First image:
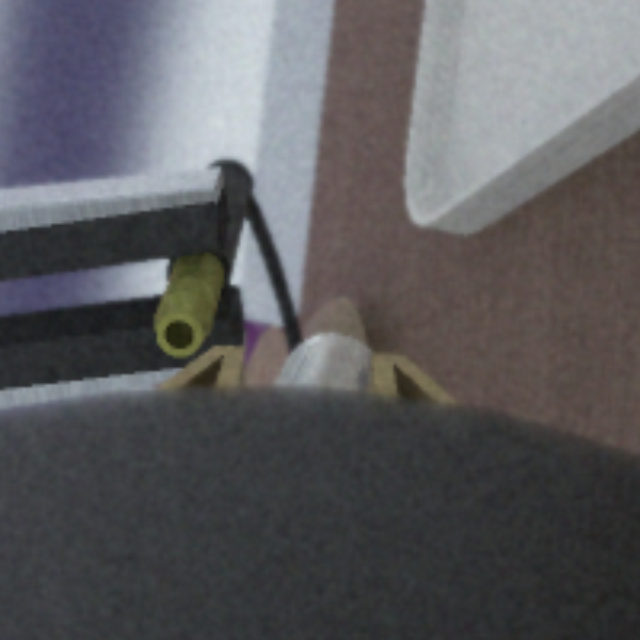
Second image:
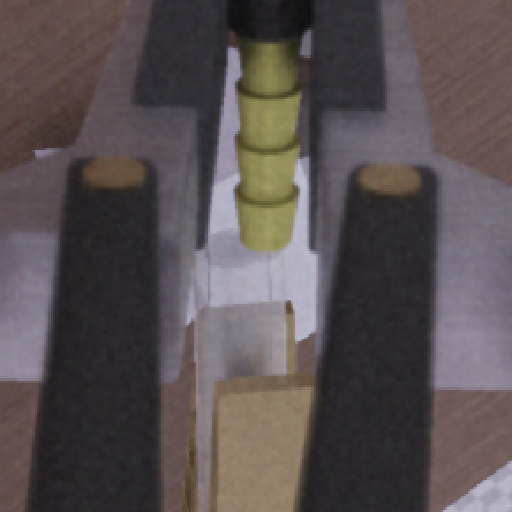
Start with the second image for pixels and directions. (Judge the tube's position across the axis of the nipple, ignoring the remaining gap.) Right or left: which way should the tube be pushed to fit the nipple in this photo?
It should be pushed to the right.
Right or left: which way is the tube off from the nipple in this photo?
It's off to the left.
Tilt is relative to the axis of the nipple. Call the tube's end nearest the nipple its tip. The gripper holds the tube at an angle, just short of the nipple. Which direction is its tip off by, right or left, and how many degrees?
Left, 2 degrees
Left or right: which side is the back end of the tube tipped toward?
Right
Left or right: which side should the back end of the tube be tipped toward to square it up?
Left
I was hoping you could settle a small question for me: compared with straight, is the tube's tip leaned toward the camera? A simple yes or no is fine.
No
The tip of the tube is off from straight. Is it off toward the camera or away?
away
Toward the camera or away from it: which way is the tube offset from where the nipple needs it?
Away
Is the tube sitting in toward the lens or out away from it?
out
